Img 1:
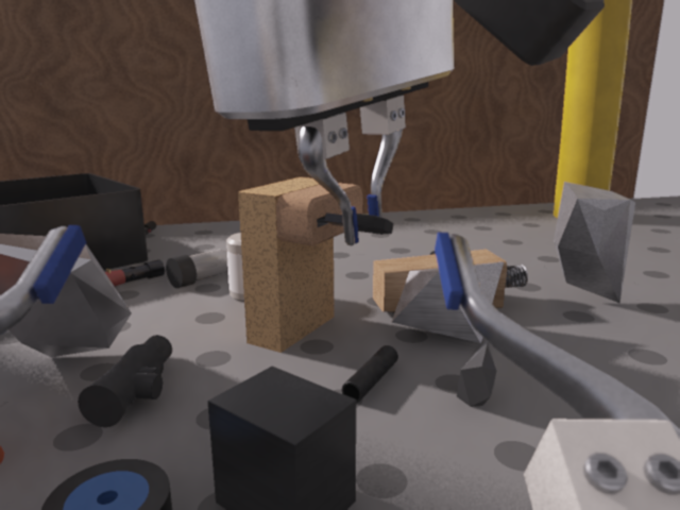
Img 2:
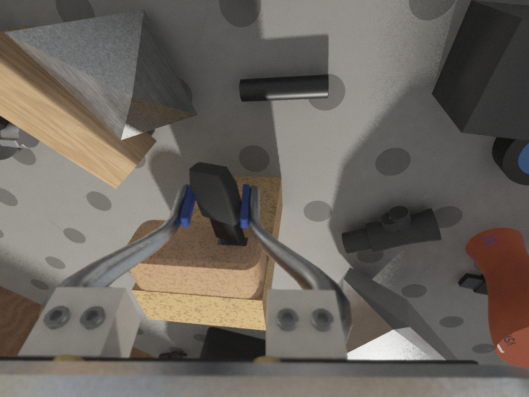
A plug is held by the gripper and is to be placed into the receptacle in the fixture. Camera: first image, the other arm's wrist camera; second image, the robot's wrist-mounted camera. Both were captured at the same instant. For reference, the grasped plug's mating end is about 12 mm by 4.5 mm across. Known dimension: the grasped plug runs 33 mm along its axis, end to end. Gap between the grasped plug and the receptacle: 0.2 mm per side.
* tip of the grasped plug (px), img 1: (329, 218)
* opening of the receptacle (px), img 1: (323, 221)
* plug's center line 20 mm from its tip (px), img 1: (364, 223)
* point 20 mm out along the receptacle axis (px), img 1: (356, 225)
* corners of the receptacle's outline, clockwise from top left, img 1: (316, 218), (329, 214), (329, 223), (316, 228)
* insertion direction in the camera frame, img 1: [-0.87, -0.14, 0.48]
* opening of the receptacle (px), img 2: (232, 241)
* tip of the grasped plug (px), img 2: (230, 237)
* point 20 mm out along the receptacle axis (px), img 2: (225, 204)
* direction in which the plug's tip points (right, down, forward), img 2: [0.17, 0.79, 0.59]
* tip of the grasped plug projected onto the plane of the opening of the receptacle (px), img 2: (231, 243)
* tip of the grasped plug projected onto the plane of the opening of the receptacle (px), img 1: (323, 218)
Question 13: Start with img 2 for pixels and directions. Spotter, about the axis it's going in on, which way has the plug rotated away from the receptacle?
Clockwise
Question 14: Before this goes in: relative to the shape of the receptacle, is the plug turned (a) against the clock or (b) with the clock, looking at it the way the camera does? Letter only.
b
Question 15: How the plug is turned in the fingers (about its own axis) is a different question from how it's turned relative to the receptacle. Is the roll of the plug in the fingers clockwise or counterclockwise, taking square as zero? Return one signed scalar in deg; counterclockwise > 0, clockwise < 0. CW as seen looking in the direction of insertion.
-31.0
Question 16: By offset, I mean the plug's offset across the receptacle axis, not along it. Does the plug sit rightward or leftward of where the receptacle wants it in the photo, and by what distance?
Leftward, 1 mm
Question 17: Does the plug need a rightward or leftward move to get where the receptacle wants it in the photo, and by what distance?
Rightward, 1 mm
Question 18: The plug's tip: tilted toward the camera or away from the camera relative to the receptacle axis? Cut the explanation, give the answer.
toward
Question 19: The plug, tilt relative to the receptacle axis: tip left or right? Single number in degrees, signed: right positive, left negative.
+5.1
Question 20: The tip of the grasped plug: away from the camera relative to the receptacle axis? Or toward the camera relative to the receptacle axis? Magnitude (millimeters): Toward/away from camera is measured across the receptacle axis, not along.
toward, 1 mm
